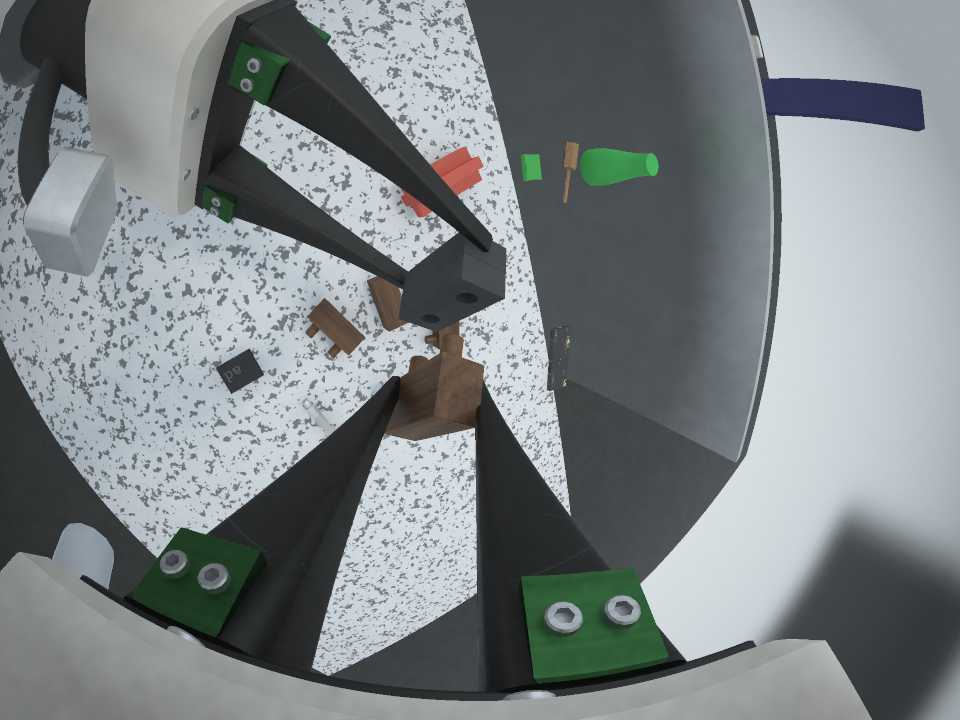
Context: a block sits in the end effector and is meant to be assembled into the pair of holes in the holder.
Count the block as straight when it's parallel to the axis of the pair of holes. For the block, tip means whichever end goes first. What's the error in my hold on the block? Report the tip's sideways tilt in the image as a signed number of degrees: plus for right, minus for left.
3°
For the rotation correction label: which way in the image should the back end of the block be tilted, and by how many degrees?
Right, 3°
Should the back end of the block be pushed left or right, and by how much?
Right, 3°
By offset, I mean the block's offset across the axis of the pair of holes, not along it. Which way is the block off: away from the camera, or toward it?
toward
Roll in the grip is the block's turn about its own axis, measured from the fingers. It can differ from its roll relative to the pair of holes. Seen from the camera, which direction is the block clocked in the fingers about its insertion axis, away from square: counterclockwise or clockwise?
clockwise
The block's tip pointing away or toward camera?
away
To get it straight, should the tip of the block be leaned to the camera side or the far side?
Lean it 4° to the camera side.
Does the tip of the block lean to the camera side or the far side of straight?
It leans to the far side, by 4°.
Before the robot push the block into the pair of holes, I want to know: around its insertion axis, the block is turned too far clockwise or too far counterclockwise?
Too far counterclockwise
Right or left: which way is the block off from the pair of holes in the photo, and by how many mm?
Left, 3 mm
